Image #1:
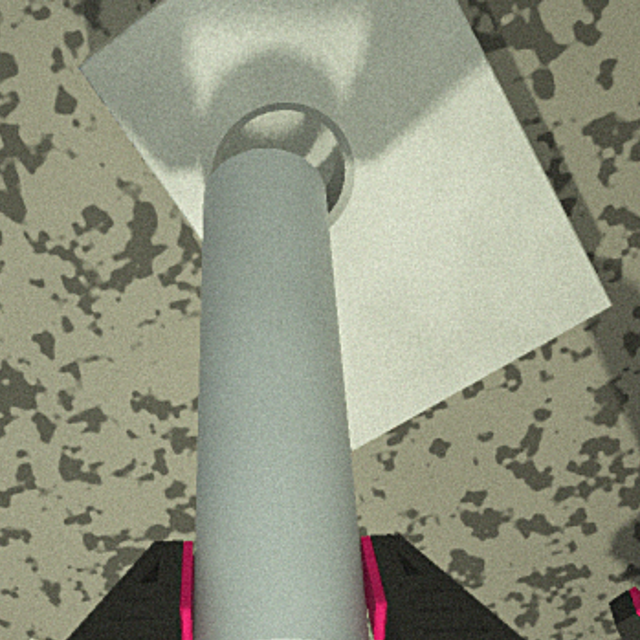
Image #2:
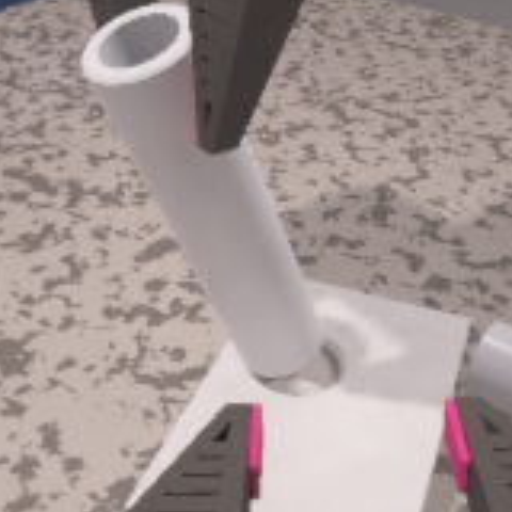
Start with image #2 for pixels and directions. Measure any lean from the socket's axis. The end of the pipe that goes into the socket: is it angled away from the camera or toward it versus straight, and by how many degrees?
Away from the camera, 15°
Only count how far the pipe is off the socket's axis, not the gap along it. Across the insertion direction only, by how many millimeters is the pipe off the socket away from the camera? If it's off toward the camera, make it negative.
+1 mm
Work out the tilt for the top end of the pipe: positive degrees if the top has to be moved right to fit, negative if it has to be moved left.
+18°
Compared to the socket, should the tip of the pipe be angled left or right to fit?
Left.
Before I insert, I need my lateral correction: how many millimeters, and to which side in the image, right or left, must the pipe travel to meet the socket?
5 mm, right
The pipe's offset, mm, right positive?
-5 mm
